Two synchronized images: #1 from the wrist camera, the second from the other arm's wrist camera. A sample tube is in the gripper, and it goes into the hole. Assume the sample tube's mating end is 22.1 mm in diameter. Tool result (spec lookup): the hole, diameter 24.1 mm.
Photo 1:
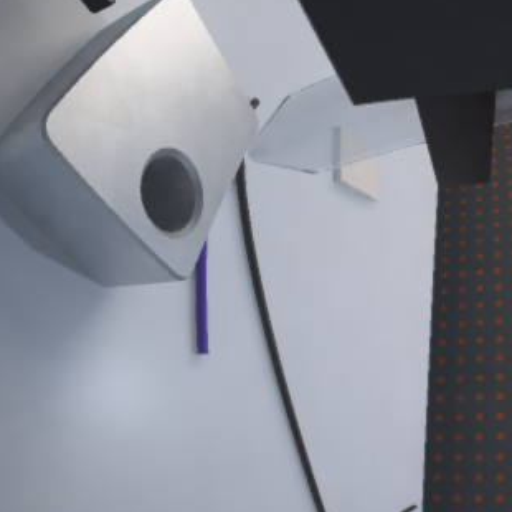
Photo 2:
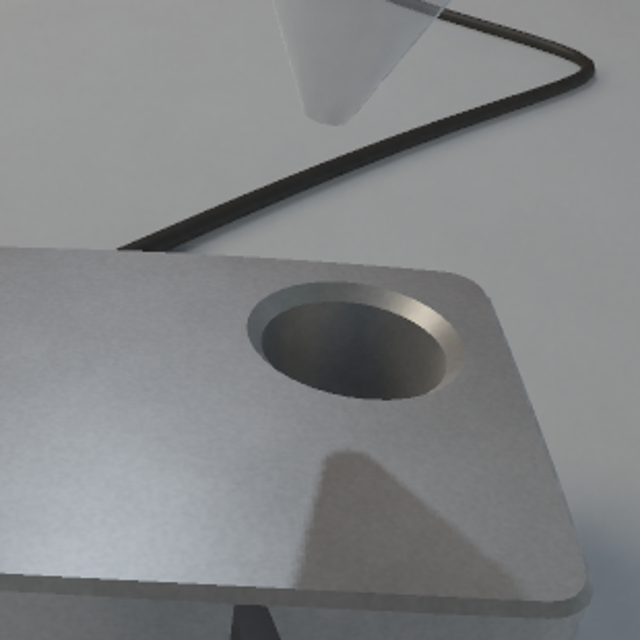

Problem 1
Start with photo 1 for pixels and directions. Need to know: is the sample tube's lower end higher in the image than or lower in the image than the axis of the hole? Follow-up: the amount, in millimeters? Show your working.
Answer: Leading end at (254, 152), hole at (173, 192)
Gap along the axis ≈ 30.2 mm
Pushed straight in, it lands at (180, 172)
Its miss has a component of 17.7 px toward the top of the picture
Scale that way ≈ 3.22 px/mm
Offset = 17.7 / 3.22 = 5.5 mm
Final answer: Higher, 5.5 mm
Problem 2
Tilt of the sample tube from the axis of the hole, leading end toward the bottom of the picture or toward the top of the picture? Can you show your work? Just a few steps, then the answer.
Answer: Leading end at (254, 152)
30 mm back along its center line: (338, 121)
If it were straight, that would be at (350, 131)
The difference has a component of 11.3 px toward the top of the picture
At about 3.97 px/mm, that's 11.3 / 3.97 = 2.8 mm
Its back end leans asin(2.8 / 30) = 5° that way, so its leading end points toward the bottom of the picture
Final answer: Down
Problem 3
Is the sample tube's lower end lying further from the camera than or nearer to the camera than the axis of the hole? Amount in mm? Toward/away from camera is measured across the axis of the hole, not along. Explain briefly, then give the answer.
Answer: Photo 1: leading end at (254, 152), hole at (173, 192)
Photo 2: leading end at (327, 112), hole at (356, 336)
Let g be the gap along the axis, d the offset away from photo 1's camera, and s the offset downward in photo 1
s ≈ -5.5 mm
In photo 1 it looks 24.7 mm out along the axis: 0.7 g + 0.71 d + 0.02 s = 24.7
In photo 2 it looks -6.8 mm across the axis (right is positive): -0.9 d + 0.43 s = -6.8
Solving: g = 30.4 mm, d = 4.9 mm
Final answer: Further, 4.9 mm
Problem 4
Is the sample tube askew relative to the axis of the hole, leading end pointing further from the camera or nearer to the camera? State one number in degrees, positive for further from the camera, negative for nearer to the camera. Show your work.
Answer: Leading end at (254, 152)
30 mm back along its center line: (338, 121)
If it were straight, that would be at (350, 131)
The difference has a component of 7.5 px nearer to the camera
At about 1.59 px/mm, that's 7.5 / 1.59 = 4.7 mm
Its back end leans asin(4.7 / 30) = 9° that way, so its leading end points further from the camera
Final answer: 9
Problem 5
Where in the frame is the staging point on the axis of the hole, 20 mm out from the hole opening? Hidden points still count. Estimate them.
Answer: (220, 180)
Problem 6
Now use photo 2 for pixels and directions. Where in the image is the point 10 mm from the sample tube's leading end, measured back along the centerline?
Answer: (343, 35)
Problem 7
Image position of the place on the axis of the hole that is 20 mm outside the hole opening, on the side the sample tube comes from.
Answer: (377, 193)
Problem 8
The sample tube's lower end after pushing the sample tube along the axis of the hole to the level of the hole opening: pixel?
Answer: (301, 338)
